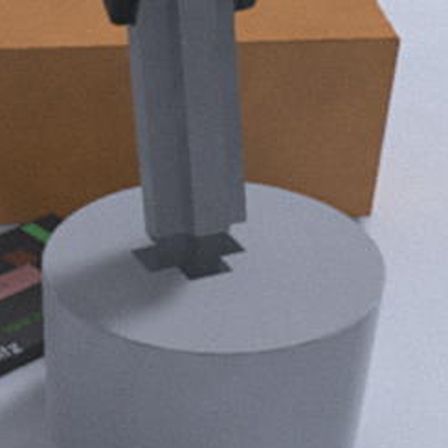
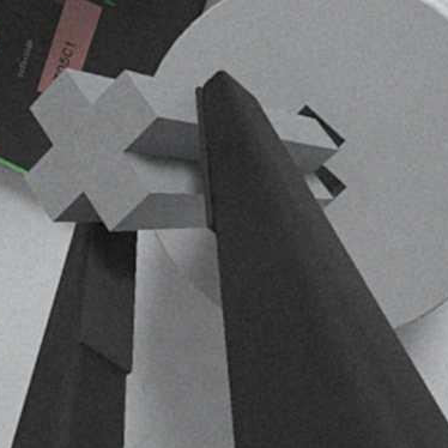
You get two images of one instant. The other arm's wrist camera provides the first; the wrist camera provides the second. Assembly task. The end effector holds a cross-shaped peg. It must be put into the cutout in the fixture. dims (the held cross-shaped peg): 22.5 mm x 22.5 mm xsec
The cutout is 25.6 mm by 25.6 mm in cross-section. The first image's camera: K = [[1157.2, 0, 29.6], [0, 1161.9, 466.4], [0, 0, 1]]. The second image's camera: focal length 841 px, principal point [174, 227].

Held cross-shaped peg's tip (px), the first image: [196, 227]
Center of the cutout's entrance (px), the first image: [188, 250]
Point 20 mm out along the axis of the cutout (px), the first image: [192, 173]
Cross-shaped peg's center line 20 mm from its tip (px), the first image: [189, 140]
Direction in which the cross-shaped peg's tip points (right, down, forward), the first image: [0.13, 0.93, 0.35]
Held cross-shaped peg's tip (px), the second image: [287, 169]
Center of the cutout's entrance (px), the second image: [285, 165]
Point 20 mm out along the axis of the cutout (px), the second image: [268, 187]
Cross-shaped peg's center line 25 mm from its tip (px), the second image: [234, 164]
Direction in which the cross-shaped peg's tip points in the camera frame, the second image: [0.51, -0.02, 0.86]
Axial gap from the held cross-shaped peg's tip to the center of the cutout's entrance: 0.64 cm
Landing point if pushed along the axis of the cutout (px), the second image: [292, 163]
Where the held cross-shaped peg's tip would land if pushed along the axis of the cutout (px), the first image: [194, 251]
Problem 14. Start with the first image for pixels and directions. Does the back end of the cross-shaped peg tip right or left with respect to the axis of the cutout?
Left
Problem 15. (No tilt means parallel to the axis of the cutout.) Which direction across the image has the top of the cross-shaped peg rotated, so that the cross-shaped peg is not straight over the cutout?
Left
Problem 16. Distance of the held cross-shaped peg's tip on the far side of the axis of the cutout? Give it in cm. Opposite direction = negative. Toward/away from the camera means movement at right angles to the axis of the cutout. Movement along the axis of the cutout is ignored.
-0.01
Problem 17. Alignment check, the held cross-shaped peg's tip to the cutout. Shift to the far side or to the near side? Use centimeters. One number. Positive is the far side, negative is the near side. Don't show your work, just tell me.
0.01
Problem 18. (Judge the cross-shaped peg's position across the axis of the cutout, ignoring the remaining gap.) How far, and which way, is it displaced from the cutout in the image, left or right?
1.5 mm right
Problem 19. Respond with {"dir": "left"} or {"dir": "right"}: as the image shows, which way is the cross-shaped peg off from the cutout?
{"dir": "right"}
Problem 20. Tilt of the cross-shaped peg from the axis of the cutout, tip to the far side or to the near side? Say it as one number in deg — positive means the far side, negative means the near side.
-18
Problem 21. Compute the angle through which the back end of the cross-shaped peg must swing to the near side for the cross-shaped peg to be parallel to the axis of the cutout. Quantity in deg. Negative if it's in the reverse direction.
18
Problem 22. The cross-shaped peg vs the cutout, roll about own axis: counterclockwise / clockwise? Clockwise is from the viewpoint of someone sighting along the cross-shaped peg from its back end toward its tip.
Clockwise
